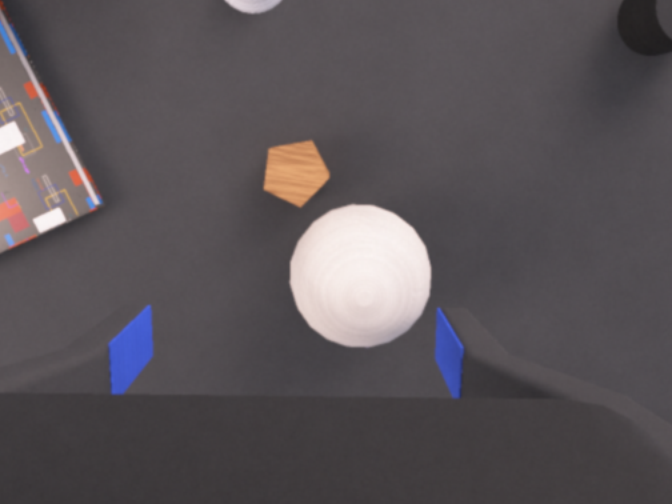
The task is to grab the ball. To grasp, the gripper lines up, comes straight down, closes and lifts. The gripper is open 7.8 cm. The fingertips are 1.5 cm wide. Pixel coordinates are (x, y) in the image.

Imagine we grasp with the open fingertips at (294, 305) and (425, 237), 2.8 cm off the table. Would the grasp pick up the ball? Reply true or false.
true
